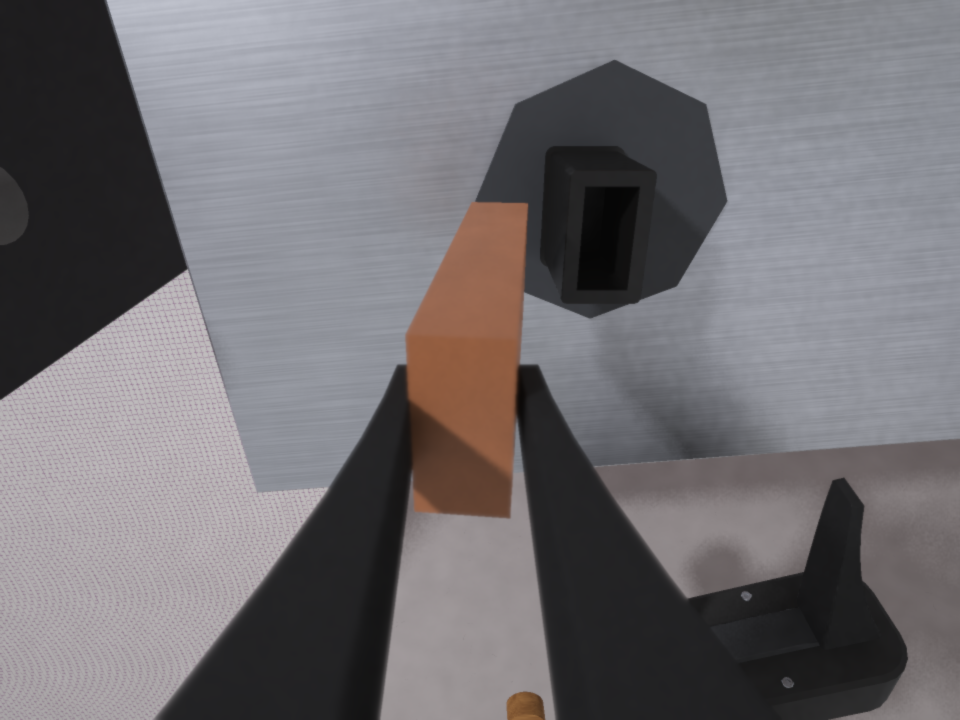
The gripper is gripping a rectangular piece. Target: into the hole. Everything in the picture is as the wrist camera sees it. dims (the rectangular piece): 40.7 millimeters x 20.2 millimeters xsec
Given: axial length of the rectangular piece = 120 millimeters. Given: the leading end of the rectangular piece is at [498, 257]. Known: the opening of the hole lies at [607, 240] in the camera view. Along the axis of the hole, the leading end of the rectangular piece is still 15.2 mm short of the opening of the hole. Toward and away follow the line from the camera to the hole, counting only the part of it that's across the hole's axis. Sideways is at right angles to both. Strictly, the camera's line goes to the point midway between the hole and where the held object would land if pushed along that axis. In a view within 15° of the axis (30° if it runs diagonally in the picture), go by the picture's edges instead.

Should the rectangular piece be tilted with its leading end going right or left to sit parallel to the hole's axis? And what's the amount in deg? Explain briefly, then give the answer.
Leading end at [498, 257]
50 mm back along its center line: [488, 305]
If it were straight, that would be at [506, 304]
The difference has a component of 15.9 px left
At about 3.33 px/mm, that's 15.9 / 3.33 = 4.8 mm
Its rear end leans asin(4.8 / 50) = 6° that way, so its leading end points right
Final answer: Left, 6°

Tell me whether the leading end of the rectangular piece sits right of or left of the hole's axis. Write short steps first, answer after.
Leading end at [498, 257], hole at [607, 240]
Gap along the axis ≈ 15.2 mm
Pushed straight in, it lands at [496, 247]
Its miss has a component of 102.1 px left
Scale that way ≈ 2.58 px/mm
Offset = 102.1 / 2.58 = 39.6 mm
Final answer: Left

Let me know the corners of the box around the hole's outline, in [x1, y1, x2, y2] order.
[576, 186, 640, 290]

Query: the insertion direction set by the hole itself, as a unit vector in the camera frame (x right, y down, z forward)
[0.00, -0.44, 0.90]

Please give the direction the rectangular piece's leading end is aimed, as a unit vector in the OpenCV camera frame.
[0.11, -0.44, 0.89]

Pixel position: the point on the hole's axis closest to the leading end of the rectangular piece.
[615, 250]
